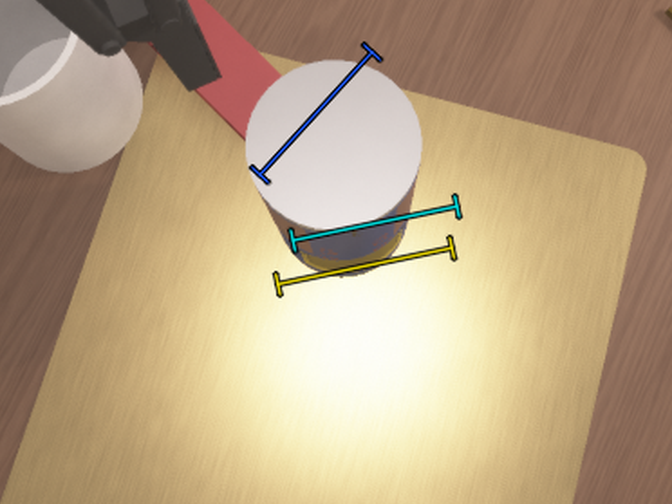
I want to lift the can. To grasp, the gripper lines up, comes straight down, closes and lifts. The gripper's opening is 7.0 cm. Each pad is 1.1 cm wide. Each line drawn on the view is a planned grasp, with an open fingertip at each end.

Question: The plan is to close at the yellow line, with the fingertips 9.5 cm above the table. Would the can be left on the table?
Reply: Yes
